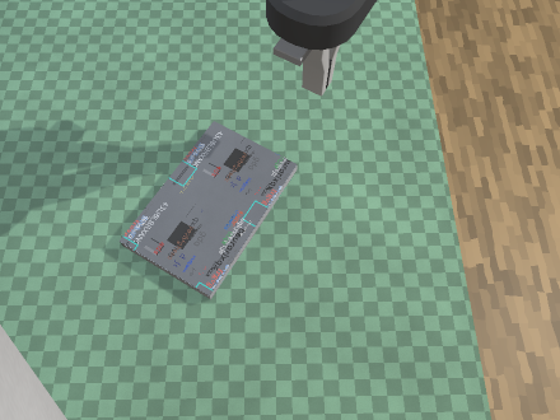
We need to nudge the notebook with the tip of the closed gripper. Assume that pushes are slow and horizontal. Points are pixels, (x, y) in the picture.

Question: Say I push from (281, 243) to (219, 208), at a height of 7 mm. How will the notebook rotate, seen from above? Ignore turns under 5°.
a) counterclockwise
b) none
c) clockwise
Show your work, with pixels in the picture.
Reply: In the picture, it goes mostly left.
The center of mass is at (212, 203).
The push's line passes through the center of mass.
Pushing left, through the center of mass, slides it with almost no turn.
Answer: b
